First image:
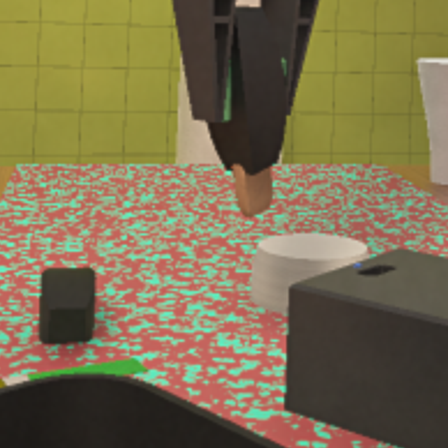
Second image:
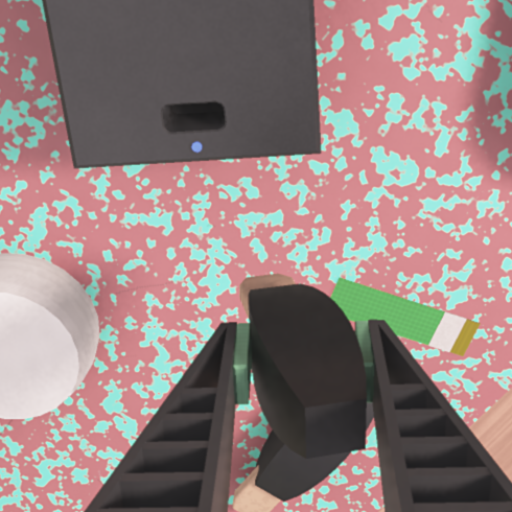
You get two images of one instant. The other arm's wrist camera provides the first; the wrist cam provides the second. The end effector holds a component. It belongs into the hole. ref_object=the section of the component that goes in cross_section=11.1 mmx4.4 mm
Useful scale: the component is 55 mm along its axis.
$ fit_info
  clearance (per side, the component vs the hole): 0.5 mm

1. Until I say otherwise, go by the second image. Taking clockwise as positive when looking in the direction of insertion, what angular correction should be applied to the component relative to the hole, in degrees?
-2°

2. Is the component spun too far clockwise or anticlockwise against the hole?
clockwise

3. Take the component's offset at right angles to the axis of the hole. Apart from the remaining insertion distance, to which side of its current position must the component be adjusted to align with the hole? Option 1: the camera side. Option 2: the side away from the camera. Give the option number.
1

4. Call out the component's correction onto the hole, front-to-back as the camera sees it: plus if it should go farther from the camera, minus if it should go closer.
-27.3 mm

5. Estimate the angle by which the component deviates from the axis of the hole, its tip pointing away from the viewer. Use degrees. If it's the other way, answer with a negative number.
4

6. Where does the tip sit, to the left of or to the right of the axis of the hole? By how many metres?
Right, 0.0187 m

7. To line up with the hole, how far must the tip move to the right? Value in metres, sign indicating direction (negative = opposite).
-0.0187

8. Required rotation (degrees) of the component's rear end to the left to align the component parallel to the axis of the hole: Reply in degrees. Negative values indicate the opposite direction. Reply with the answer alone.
13
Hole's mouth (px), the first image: (376, 270)
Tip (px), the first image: (256, 211)
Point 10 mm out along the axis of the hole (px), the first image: (378, 231)
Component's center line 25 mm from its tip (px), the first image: (247, 121)
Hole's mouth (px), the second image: (193, 117)
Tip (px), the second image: (262, 281)
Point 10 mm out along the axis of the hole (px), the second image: (188, 133)
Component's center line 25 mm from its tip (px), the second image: (291, 338)
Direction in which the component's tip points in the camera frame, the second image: [-0.23, -0.47, 0.85]
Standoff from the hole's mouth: 0.0120 m
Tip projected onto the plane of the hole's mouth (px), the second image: (264, 256)
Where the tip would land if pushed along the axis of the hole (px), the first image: (254, 257)
